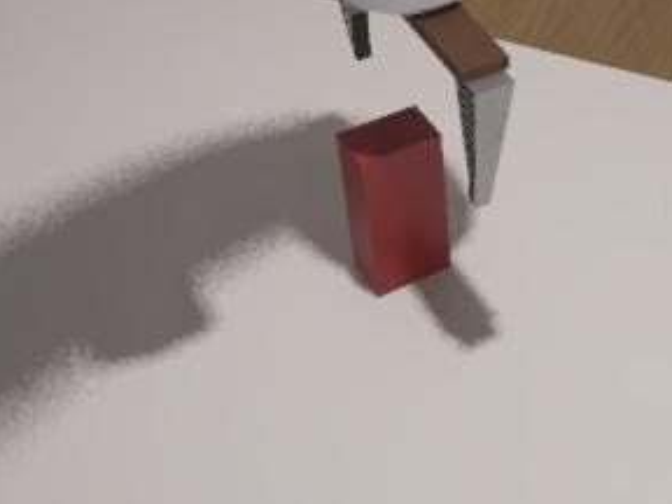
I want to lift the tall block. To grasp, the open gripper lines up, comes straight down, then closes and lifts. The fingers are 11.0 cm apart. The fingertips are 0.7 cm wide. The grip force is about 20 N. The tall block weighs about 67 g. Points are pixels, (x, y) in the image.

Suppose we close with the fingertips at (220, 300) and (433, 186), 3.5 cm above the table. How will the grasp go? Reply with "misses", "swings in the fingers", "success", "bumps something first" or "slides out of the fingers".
success
